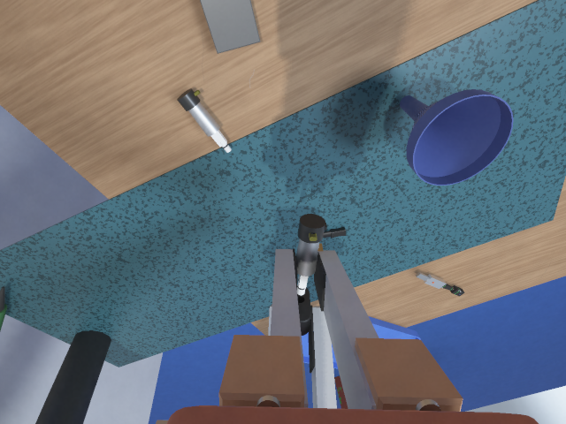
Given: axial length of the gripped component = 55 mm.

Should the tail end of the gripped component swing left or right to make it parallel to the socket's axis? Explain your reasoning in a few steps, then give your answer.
Leading end at (300, 292)
50 mm back along its center line: (311, 229)
If it were straight, that would be at (306, 233)
The difference has a component of 3.8 px right
At about 1.87 px/mm, that's 3.8 / 1.87 = 2.0 mm
Its tail end leans asin(2.0 / 50) = 2° that way, so its leading end points left
So: Left
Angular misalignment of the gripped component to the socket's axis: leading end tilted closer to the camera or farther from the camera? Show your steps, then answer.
If it were straight, the gripped component would be seen about 37° from end-on
It's seen about 42° from end-on
Its tail end leans 42 - 37 = 5° farther from the camera, so its leading end points closer to the camera
So: Closer
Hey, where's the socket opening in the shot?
(300, 299)
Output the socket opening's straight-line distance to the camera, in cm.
19.4 cm
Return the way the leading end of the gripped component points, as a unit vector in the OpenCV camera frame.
[-0.08, 0.84, 0.54]
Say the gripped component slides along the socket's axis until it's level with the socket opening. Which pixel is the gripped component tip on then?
(300, 297)
